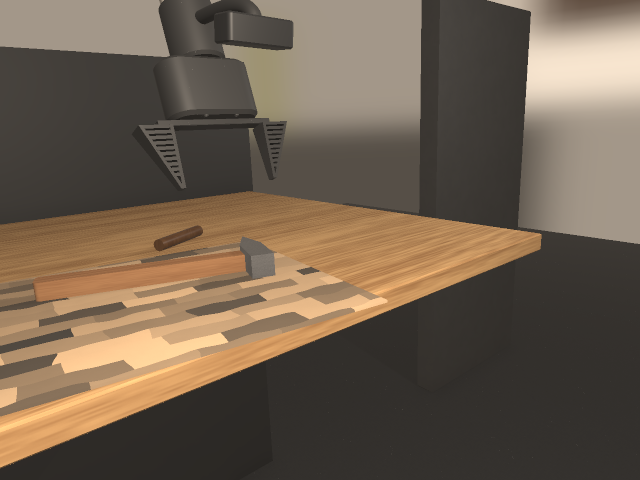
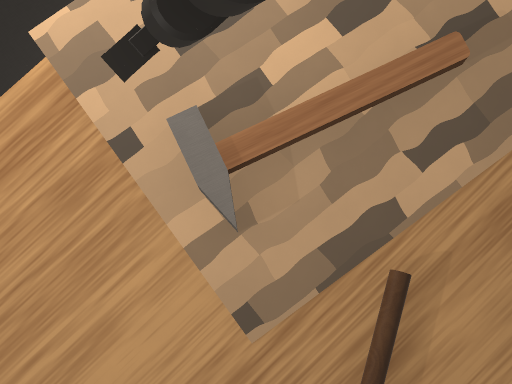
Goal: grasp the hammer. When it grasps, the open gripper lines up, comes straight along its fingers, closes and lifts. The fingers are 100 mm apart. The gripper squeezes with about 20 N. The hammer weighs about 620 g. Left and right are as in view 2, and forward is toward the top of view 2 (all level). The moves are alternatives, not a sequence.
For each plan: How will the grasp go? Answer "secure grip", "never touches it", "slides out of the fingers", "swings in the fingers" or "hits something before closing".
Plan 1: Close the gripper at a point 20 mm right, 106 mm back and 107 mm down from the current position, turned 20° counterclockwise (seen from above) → slides out of the fingers
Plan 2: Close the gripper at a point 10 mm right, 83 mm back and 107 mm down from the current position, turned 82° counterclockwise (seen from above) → secure grip
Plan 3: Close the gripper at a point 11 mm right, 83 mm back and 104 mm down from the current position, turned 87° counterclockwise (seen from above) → secure grip
